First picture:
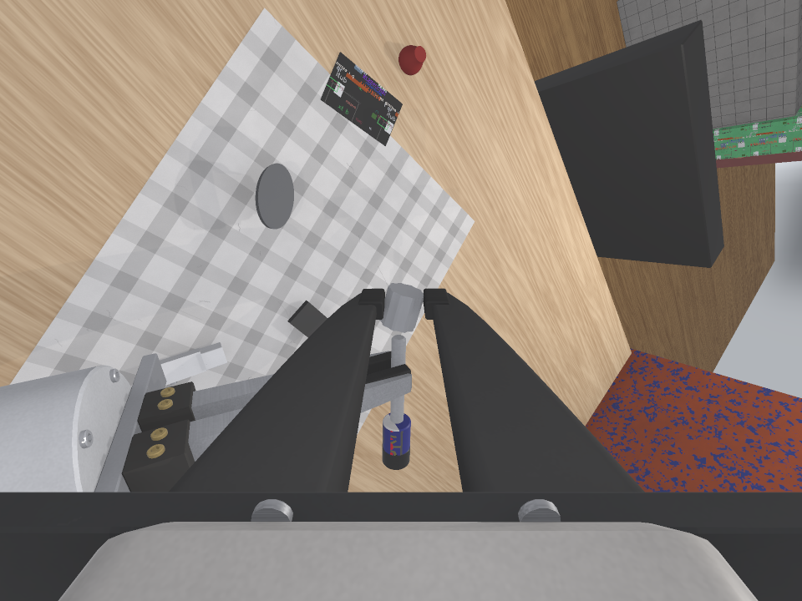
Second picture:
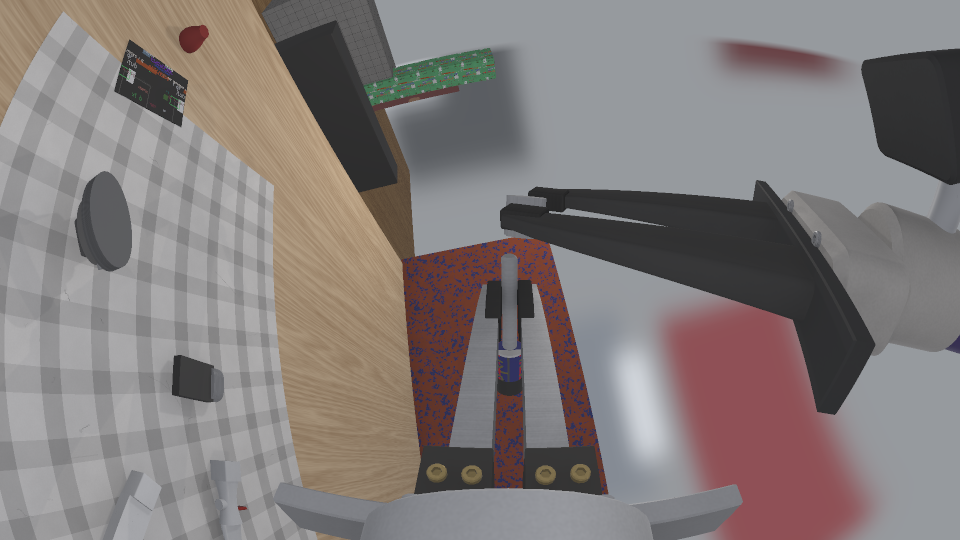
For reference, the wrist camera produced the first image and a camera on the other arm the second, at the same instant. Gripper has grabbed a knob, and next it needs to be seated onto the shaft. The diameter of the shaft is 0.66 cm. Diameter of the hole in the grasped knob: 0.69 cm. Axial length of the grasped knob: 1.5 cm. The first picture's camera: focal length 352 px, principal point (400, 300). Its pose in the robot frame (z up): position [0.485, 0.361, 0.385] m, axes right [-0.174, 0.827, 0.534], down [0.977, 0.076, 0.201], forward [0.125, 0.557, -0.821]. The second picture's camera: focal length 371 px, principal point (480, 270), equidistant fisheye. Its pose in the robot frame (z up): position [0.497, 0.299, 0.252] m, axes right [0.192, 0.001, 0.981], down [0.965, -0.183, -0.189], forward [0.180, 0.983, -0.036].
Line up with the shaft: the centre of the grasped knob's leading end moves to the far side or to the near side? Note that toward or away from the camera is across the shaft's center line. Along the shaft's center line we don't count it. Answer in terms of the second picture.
Far side

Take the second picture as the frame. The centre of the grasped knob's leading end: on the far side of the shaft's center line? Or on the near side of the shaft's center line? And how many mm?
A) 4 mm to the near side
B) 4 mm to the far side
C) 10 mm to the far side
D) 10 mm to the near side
A

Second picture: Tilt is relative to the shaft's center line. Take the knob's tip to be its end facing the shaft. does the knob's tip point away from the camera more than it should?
no

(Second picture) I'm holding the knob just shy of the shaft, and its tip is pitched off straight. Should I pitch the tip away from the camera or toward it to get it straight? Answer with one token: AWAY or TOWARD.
AWAY

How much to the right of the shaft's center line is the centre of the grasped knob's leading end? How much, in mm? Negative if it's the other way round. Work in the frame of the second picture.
+6

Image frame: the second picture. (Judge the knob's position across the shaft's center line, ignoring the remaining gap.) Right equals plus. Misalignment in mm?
6 mm

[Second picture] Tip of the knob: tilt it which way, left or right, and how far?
5° to the right
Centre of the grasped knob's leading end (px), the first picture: (397, 323)
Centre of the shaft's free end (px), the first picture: (398, 337)
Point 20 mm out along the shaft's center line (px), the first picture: (399, 295)
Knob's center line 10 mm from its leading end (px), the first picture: (403, 302)
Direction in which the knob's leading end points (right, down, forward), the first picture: [-0.26, 0.90, 0.36]
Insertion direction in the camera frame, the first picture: [-0.02, 0.92, 0.38]
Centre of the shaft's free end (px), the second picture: (509, 255)
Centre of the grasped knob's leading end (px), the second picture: (523, 235)
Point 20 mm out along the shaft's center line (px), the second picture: (508, 208)
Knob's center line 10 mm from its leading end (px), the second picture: (525, 210)
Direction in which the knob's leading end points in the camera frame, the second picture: [-0.06, 0.97, 0.24]
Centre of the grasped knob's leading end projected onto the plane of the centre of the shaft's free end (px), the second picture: (523, 259)
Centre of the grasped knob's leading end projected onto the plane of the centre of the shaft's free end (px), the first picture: (396, 344)

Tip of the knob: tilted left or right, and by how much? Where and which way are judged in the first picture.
Left by 13°
